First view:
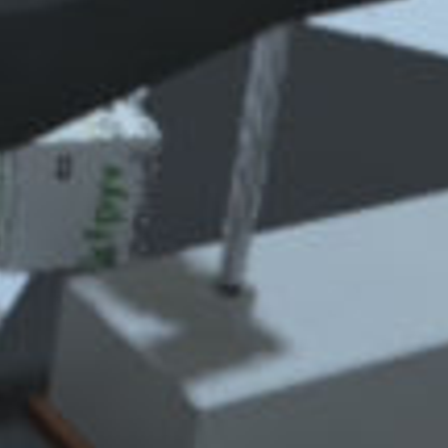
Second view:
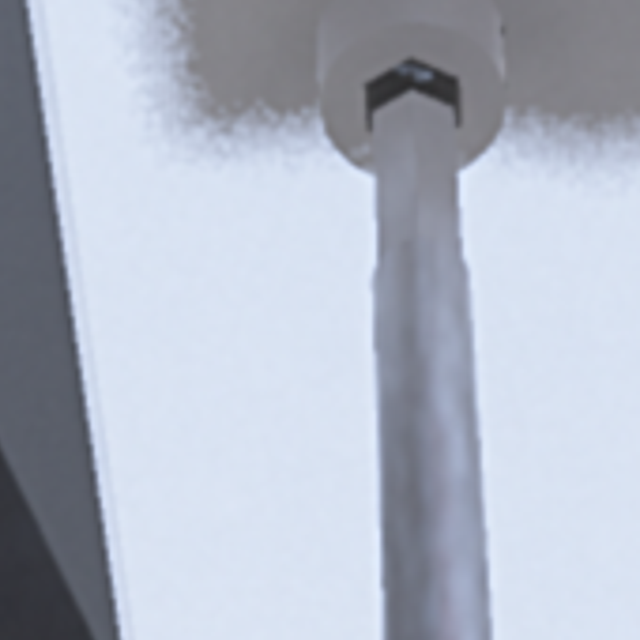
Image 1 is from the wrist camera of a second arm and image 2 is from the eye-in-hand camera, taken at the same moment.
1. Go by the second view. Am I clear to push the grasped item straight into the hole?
Yes. It's lined up and straight, so guide it straight in.
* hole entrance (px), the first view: (228, 289)
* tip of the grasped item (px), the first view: (230, 278)
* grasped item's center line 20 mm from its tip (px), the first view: (254, 146)
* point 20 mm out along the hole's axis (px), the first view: (252, 157)
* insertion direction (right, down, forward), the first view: [-0.12, 0.87, 0.47]
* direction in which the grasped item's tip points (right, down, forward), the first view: [-0.12, 0.87, 0.47]
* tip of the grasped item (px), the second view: (413, 127)
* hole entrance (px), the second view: (413, 104)
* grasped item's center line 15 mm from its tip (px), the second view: (424, 361)
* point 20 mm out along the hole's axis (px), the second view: (428, 419)
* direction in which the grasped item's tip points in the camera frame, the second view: [-0.01, -0.76, 0.64]
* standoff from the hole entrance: 1.6 mm
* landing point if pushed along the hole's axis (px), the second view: (412, 104)
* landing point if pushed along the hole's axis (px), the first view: (228, 289)
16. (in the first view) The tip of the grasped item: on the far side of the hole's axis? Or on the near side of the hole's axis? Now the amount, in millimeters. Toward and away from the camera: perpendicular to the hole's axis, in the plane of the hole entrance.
0.0 mm
